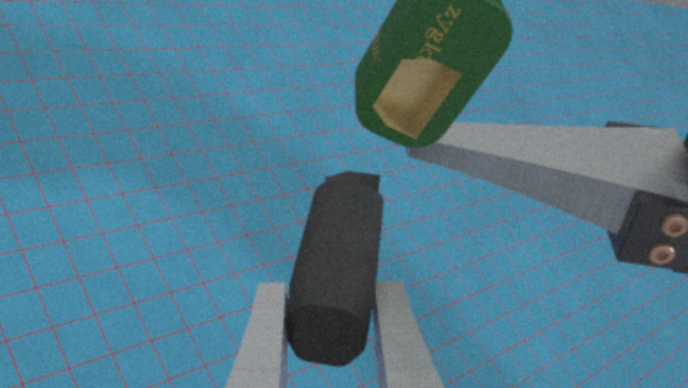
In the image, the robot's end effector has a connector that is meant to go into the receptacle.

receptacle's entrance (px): (413, 95)
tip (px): (349, 203)
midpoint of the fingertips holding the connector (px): (329, 296)
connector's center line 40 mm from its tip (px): (330, 304)
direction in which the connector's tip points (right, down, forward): [0.20, -0.54, 0.82]
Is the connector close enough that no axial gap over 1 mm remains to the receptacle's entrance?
no
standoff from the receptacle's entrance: 7.4 mm
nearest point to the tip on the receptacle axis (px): (415, 111)
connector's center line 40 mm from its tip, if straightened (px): (349, 318)
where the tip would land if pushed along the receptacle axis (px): (348, 186)
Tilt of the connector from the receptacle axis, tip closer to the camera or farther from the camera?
farther
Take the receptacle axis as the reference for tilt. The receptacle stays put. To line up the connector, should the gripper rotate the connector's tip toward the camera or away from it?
Rotate the tip 5.8° toward the camera.
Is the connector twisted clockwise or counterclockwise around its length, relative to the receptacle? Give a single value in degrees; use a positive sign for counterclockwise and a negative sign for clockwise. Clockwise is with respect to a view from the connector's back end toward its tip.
22.3
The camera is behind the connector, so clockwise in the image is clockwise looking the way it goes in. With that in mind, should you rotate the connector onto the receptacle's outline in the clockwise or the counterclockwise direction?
Rotate it in the clockwise direction.
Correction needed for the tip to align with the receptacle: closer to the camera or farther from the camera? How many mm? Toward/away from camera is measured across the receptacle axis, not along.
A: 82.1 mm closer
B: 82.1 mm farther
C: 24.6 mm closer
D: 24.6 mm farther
C
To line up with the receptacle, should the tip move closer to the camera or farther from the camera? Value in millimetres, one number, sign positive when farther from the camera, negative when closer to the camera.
-24.6
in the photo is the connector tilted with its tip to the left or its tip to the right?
right
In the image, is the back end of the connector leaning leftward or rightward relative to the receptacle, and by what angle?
Leftward, 5.2°
